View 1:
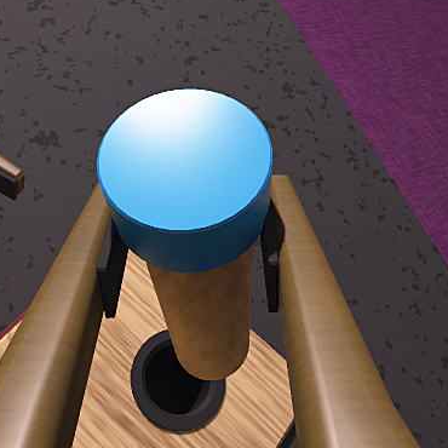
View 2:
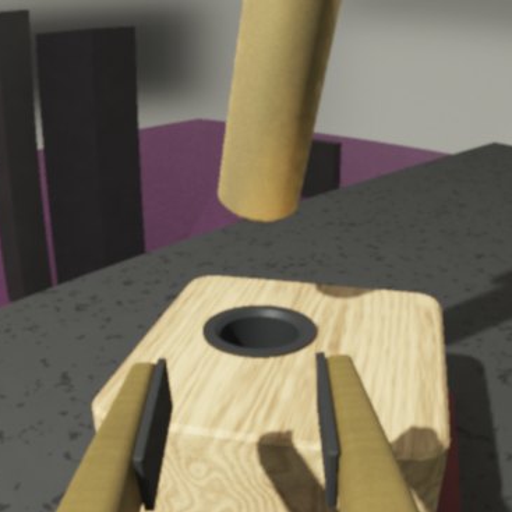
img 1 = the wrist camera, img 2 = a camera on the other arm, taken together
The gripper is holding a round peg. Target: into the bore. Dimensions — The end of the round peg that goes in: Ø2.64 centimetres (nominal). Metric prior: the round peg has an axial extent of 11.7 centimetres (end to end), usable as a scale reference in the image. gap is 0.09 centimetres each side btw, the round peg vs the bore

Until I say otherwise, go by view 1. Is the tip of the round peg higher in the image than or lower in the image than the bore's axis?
Higher
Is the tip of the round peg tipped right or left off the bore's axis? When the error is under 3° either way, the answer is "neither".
Right
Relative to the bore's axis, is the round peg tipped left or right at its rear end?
Left
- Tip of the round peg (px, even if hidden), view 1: (212, 343)
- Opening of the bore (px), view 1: (179, 377)
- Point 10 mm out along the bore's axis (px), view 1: (185, 371)
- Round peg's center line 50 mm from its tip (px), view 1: (204, 289)
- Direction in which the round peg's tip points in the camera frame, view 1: [0.04, 0.57, 0.82]
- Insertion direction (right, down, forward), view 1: [-0.31, 0.54, 0.79]
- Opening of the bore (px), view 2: (259, 327)
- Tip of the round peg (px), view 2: (257, 201)
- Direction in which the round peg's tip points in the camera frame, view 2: [-0.15, 0.70, 0.70]
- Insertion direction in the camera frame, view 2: [-0.01, 0.90, 0.45]
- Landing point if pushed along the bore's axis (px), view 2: (257, 328)
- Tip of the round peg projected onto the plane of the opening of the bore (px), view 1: (178, 374)
